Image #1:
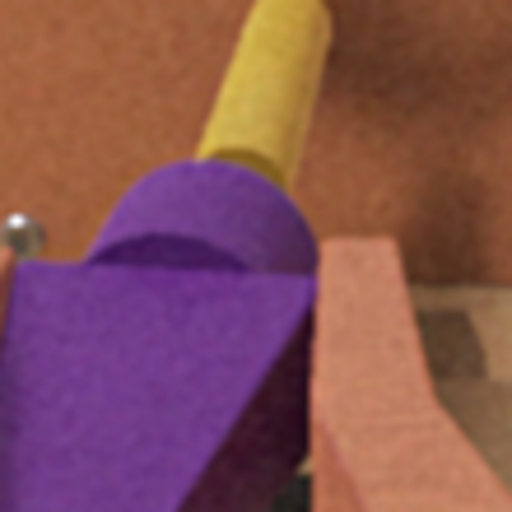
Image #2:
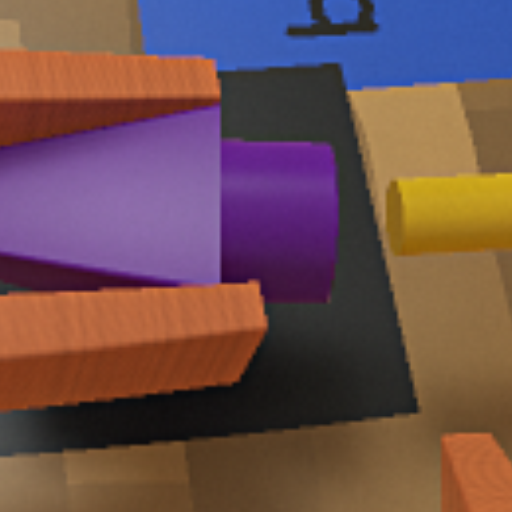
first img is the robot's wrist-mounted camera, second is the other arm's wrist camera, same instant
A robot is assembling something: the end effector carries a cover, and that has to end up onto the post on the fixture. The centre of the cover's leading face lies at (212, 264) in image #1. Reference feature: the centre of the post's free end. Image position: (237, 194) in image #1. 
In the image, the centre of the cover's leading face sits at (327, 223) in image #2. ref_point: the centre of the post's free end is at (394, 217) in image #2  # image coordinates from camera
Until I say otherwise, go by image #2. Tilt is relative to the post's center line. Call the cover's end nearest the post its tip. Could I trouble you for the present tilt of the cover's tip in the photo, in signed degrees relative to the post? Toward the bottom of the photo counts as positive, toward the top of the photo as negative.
+4°
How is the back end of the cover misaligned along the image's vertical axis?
Tilted up
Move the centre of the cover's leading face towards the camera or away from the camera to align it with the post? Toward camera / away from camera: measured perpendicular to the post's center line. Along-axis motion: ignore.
Towards
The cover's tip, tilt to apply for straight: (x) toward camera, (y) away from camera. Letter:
y
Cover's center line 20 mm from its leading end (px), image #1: (149, 395)
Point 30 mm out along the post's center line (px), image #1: (181, 371)
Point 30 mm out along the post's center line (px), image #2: (136, 228)
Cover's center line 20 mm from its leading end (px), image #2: (157, 219)
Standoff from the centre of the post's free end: 7.4 mm
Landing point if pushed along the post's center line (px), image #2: (388, 220)
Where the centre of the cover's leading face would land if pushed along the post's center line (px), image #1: (225, 225)
